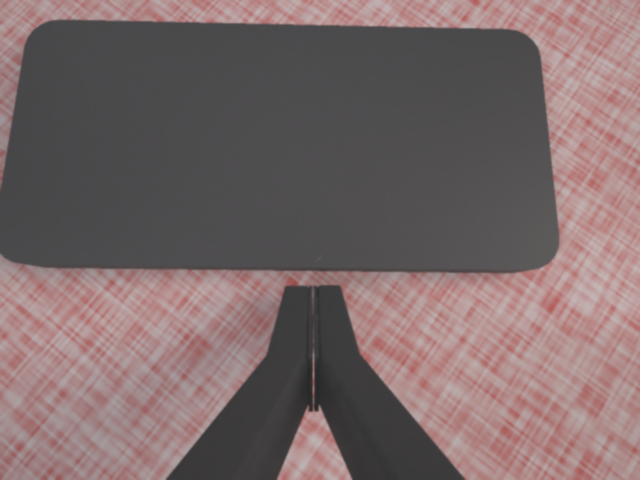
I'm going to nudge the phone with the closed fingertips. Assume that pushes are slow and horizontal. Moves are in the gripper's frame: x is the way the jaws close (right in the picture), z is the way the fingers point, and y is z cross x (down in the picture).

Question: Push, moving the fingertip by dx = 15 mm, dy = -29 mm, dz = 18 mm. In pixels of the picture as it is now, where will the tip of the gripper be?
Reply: [360, 192]

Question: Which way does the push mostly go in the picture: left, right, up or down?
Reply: up

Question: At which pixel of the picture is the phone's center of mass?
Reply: [283, 145]

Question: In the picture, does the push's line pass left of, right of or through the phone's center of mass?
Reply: Right of it

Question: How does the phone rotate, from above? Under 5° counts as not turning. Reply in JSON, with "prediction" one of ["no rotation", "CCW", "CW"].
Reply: {"prediction": "CCW"}

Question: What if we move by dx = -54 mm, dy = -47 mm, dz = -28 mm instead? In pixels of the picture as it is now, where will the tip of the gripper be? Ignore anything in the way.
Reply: [3, 161]
